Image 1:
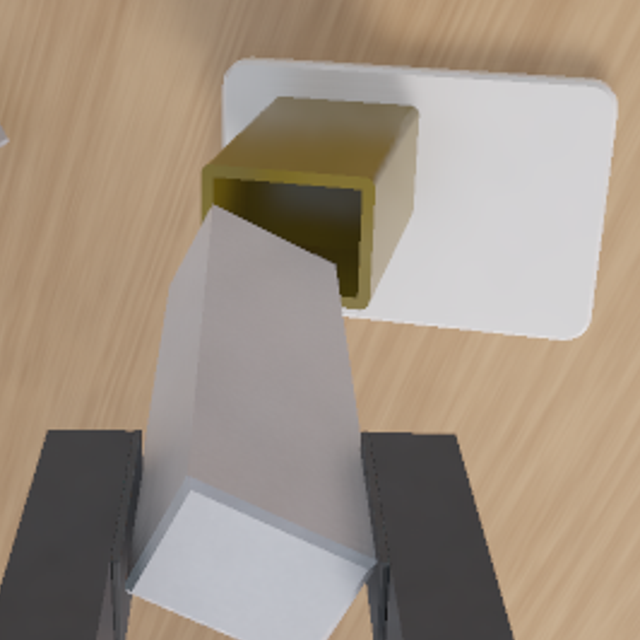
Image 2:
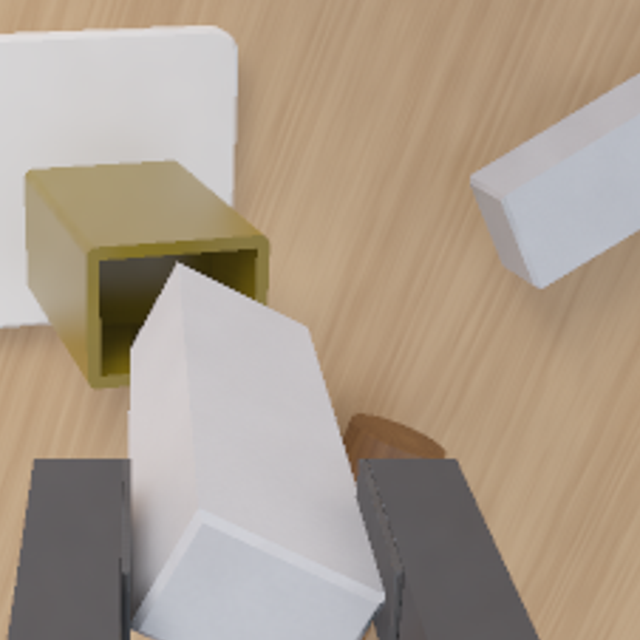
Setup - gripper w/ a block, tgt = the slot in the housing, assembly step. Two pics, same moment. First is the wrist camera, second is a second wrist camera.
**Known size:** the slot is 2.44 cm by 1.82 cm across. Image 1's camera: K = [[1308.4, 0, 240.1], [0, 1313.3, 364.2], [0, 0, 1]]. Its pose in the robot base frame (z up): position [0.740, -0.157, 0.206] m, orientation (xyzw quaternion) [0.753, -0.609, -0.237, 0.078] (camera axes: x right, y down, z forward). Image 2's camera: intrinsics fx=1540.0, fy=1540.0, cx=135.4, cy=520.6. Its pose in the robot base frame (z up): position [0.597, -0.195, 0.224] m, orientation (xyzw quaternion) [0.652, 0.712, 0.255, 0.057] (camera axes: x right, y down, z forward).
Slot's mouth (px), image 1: [285, 237]
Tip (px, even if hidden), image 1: [252, 273]
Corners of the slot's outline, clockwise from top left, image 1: [212, 176], [362, 189], [357, 298], [213, 282]
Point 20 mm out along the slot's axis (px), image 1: [254, 281]
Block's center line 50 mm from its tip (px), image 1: [250, 430]
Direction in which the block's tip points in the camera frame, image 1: [0.01, -0.43, 0.90]
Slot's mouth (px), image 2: [178, 312]
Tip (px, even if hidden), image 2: [218, 336]
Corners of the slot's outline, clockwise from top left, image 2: [99, 260], [257, 248], [253, 362], [100, 376]
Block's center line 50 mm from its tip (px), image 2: [239, 483]
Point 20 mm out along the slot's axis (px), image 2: [217, 358]
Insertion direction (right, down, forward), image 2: [-0.25, -0.44, 0.86]
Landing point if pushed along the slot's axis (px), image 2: [190, 305]
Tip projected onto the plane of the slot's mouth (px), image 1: [274, 242]

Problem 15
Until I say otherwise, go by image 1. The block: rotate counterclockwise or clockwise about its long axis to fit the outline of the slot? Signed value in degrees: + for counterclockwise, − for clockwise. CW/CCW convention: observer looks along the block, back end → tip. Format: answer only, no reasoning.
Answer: +27

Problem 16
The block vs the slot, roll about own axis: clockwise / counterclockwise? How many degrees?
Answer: Clockwise, 27°

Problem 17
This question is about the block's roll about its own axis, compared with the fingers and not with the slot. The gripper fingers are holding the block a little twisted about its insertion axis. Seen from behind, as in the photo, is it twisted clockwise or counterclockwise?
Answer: Clockwise

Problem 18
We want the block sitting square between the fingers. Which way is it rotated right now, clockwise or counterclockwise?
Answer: Right now it's rotated clockwise, by 27°.

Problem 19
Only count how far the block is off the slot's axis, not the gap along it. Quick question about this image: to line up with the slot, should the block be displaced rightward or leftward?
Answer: It should be displaced rightward.

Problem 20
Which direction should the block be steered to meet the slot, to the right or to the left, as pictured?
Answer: It should be steered to the right.

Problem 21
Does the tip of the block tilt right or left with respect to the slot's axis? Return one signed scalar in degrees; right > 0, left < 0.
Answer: -15

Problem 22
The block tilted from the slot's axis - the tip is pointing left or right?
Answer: Left

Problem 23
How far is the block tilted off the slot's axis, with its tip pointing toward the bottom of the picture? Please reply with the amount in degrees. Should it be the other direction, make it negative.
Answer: -1

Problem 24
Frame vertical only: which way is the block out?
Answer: Toward the bottom

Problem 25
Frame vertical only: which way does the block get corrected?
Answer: Toward the top

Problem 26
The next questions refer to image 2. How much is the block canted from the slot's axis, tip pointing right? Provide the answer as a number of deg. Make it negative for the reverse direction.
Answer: +15

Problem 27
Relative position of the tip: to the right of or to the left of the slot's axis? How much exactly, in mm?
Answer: Right, 1.8 mm

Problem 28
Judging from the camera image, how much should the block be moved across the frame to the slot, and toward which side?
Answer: 1.8 mm toward the left
